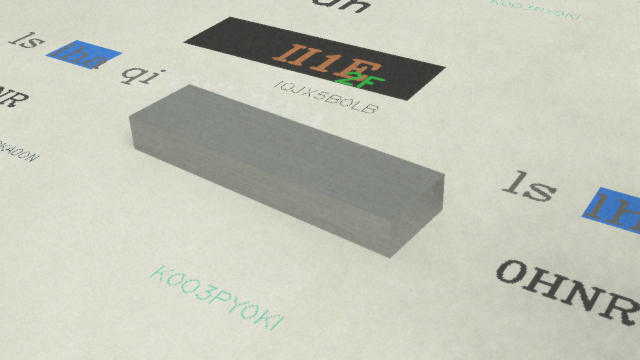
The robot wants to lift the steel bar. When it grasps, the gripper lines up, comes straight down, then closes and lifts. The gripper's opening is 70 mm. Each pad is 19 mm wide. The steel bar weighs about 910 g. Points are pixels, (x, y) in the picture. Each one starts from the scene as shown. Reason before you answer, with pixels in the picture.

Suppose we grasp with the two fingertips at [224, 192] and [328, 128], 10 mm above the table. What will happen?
Way in: clear.
The fingers overlap it by 8 mm from their tips.
Width at the pads: 42 mm
Once gripped, the pads press on it head-on.
Weight: about 910 g
Center of mass: [277, 160], 1 mm horizontally from the middle of where it's gripped
The pads can hold that.
Answer: It's held firmly, and lifts cleanly.

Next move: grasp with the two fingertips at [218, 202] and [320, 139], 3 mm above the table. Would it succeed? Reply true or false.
Way in: clear.
The fingers overlap it by 16 mm from their tips.
Width at the pads: 42 mm
Once gripped, the pads press on it head-on.
Weight: about 910 g
Center of mass: [277, 160], 4 mm horizontally from the middle of where it's gripped
The pads can hold that.
Answer: true

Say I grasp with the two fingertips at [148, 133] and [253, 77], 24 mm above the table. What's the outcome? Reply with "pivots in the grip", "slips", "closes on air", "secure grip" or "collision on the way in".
Way in: clear.
Between the pads: nothing. They close 6 mm short of it.
Answer: closes on air

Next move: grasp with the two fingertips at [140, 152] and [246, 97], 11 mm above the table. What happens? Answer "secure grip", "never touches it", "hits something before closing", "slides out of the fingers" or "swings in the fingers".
Way in: clear.
The fingers overlap it by 7 mm from their tips.
Width at the pads: 42 mm
Once gripped, the pads press on it head-on.
Weight: about 910 g
Center of mass: [277, 160], 53 mm horizontally from the middle of where it's gripped
That's more twist than the pads can resist.
Answer: swings in the fingers

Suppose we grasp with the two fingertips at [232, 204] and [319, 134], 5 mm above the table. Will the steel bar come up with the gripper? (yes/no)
Way in: clear.
The fingers overlap it by 13 mm from their tips.
Width at the pads: 42 mm
Once gripped, the pads press on it about 5° from head-on.
Weight: about 910 g
Center of mass: [277, 160], 1 mm horizontally from the middle of where it's gripped
The pads can hold that.
Answer: yes
